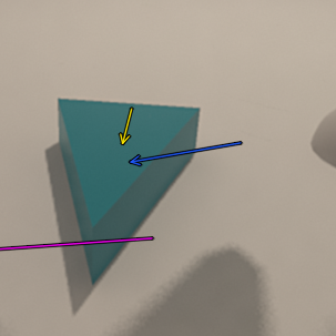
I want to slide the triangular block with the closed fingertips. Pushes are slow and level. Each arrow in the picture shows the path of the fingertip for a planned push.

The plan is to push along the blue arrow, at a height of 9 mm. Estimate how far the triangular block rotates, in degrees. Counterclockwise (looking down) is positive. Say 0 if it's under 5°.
26
